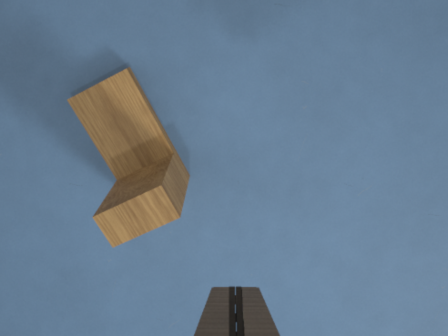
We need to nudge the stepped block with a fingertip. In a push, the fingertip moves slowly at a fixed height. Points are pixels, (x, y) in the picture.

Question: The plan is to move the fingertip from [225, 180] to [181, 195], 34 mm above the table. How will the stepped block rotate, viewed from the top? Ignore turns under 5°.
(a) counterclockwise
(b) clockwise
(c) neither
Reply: b
